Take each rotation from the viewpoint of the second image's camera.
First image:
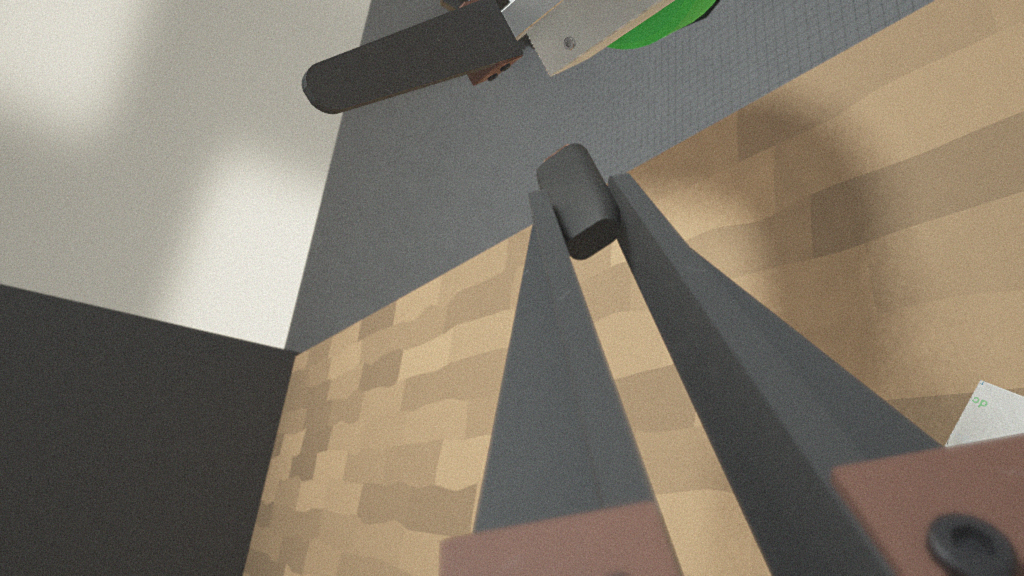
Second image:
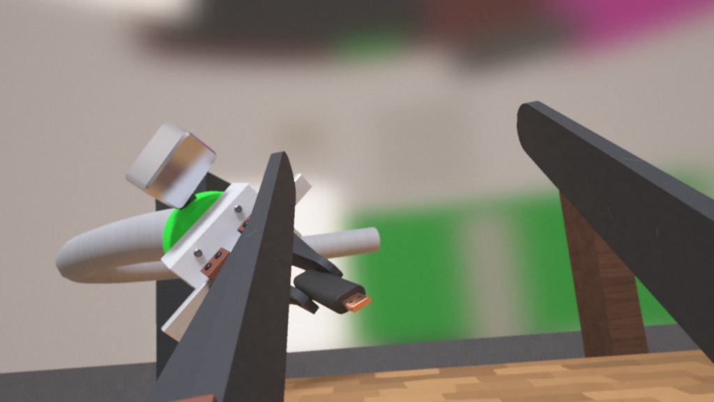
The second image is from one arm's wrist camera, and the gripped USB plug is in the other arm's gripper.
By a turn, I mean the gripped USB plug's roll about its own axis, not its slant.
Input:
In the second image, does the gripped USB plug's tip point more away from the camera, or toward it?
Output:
Toward
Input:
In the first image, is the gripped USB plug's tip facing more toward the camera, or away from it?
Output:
Away
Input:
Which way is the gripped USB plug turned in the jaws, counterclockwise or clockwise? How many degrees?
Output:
26 degrees clockwise
